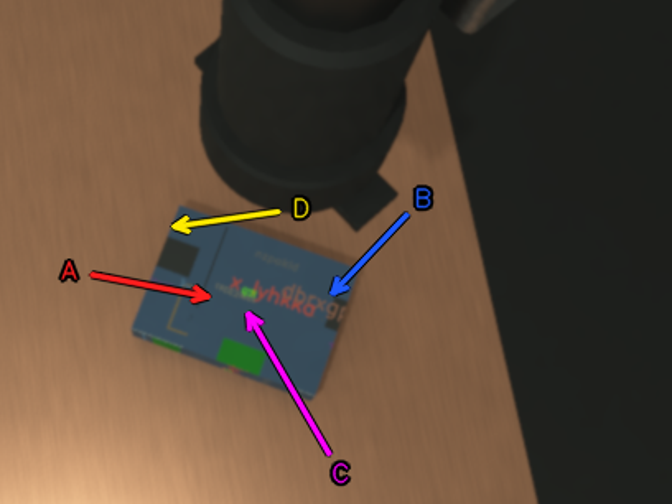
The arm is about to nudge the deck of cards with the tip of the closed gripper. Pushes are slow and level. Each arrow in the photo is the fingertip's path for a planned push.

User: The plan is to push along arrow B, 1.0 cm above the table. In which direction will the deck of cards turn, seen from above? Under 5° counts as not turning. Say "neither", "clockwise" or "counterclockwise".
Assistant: clockwise
